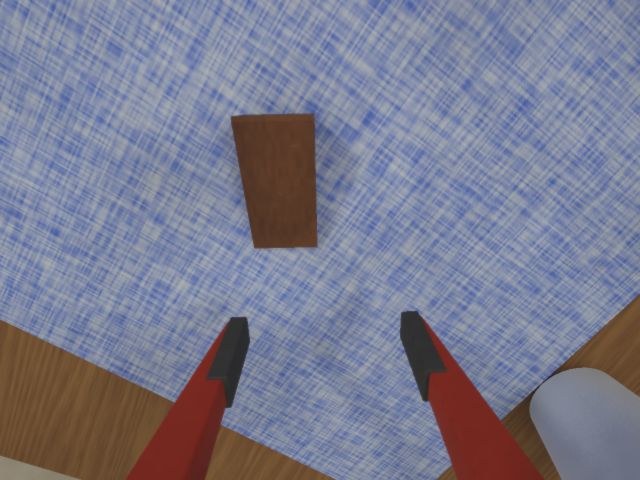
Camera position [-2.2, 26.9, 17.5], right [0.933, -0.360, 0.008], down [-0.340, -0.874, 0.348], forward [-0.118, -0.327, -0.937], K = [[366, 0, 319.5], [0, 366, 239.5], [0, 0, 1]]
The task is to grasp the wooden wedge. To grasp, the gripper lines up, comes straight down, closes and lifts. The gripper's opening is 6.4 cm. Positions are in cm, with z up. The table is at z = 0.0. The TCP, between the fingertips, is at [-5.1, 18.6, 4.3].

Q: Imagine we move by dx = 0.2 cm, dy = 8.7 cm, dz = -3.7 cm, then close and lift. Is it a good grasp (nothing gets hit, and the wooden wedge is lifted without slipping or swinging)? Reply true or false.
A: true
